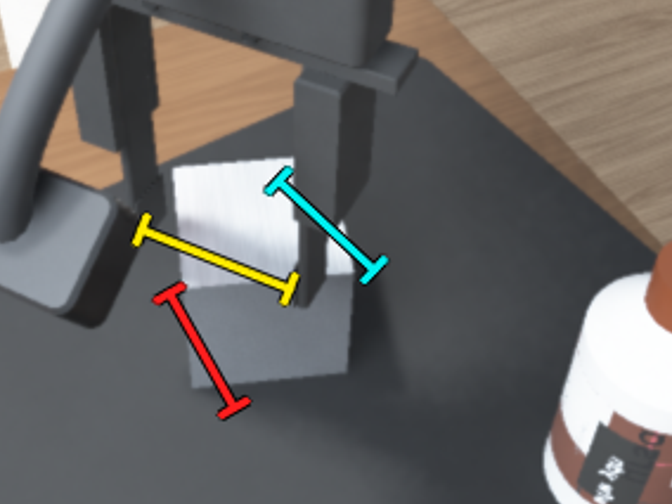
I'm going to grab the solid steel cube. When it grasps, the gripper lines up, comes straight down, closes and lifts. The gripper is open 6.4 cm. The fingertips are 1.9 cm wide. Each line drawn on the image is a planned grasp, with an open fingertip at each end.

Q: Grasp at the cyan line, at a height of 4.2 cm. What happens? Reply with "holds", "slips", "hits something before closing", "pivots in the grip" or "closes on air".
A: slips
